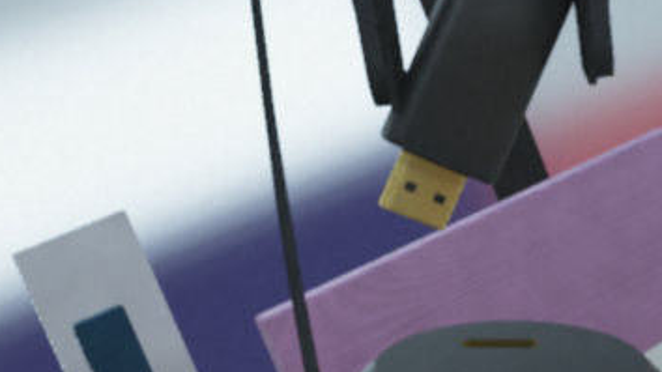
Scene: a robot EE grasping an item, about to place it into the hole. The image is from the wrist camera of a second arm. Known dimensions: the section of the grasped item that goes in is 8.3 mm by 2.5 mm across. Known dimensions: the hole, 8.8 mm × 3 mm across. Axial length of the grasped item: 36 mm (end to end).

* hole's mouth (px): [499, 343]
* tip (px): [411, 218]
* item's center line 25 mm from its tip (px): [498, 16]
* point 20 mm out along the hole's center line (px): [499, 170]
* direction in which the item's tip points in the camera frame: [-0.40, 0.92, 0.01]
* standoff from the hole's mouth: 14 mm
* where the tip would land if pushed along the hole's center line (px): [413, 335]
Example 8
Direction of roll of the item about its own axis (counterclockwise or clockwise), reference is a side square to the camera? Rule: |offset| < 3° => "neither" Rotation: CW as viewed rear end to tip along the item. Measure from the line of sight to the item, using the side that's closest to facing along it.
counterclockwise
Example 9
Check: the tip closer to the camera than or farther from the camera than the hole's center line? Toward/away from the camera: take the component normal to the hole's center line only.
farther
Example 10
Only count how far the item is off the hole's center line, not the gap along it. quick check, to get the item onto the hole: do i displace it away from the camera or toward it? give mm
toward the camera, 3 mm
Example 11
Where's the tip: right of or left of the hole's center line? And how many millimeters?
left, 10 mm
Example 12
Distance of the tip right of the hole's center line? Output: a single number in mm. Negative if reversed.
-10
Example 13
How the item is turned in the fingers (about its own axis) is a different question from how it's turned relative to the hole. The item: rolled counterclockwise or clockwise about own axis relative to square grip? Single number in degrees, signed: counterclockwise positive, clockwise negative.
19
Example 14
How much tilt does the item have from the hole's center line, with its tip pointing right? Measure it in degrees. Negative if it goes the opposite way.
-24
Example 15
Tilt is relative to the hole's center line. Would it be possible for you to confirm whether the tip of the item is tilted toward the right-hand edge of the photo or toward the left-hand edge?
It is tilted toward the left-hand edge.
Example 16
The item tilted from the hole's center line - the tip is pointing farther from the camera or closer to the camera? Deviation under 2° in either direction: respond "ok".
closer
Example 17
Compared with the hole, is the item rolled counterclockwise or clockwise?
counterclockwise
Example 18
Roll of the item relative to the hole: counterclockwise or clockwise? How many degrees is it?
counterclockwise, 15°
